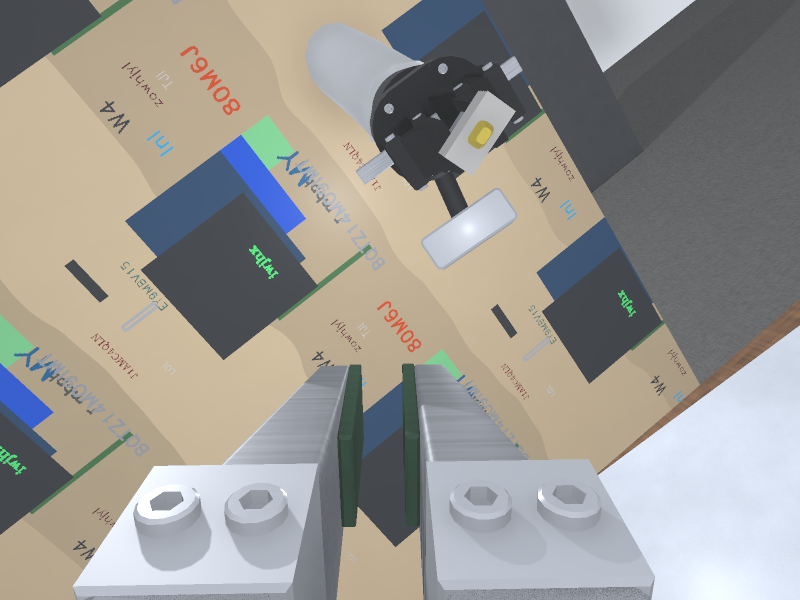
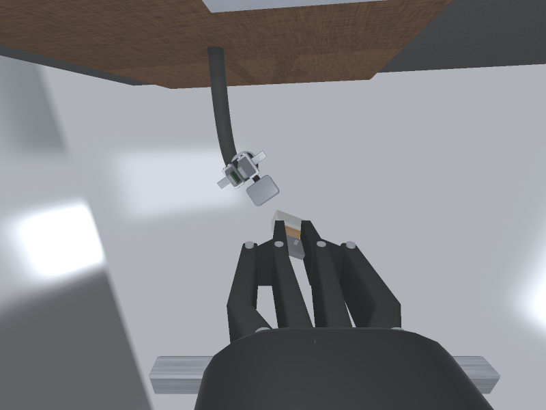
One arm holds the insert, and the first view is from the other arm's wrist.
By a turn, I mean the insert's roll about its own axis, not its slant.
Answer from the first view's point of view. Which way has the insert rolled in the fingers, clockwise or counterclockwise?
counterclockwise

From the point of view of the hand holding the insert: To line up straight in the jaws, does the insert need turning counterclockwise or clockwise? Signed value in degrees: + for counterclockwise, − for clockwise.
22

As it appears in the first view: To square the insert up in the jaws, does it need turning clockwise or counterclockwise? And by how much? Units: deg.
clockwise, 22°

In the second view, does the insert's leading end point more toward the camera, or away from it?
away
